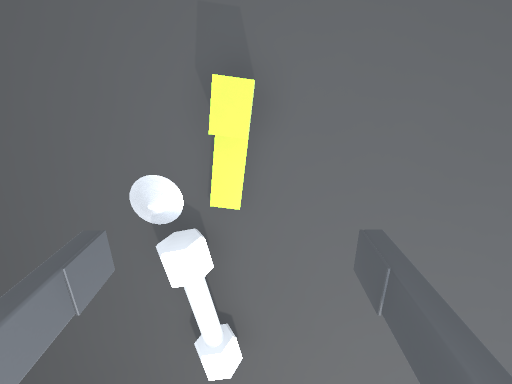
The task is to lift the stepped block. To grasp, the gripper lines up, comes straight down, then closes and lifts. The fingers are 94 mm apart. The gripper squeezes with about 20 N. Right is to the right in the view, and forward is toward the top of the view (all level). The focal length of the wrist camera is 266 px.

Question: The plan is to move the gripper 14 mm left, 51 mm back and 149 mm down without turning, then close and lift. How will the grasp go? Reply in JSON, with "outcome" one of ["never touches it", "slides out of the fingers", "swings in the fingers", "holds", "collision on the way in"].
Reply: {"outcome": "never touches it"}

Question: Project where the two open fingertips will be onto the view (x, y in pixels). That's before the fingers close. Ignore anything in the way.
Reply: (186, 208) and (282, 207)

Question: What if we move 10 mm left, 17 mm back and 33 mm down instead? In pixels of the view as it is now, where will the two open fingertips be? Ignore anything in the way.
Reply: (130, 242) and (310, 241)

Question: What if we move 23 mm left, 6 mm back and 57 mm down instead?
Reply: (122, 204) and (281, 203)
